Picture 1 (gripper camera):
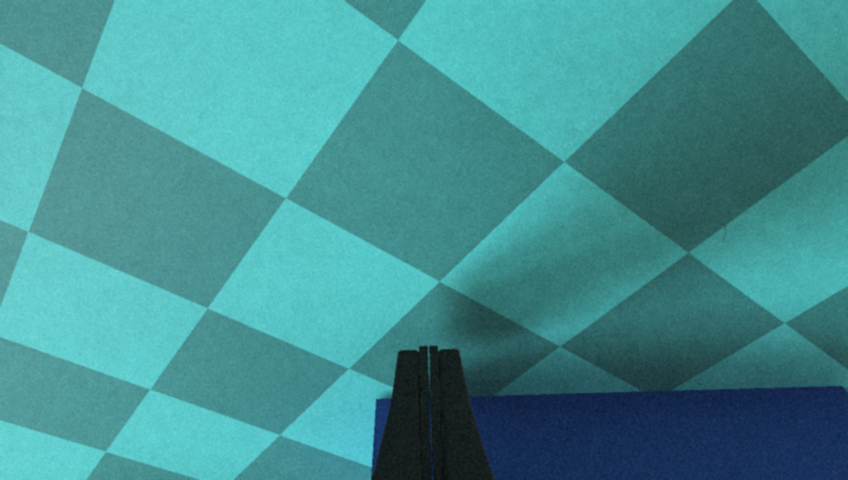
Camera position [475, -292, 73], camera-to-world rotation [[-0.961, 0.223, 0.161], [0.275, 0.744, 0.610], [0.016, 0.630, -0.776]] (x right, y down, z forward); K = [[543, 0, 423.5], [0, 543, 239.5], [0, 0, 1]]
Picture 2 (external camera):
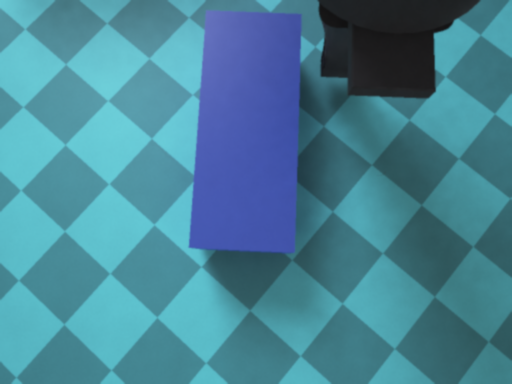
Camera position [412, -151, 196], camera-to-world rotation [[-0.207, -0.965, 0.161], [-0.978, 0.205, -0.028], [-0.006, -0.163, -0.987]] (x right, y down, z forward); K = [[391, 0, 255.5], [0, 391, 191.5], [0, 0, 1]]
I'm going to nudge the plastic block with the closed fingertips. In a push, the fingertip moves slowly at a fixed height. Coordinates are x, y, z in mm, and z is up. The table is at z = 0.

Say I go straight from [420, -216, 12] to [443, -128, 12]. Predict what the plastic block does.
It slides, and turns clockwise by about 45° (seen from above).
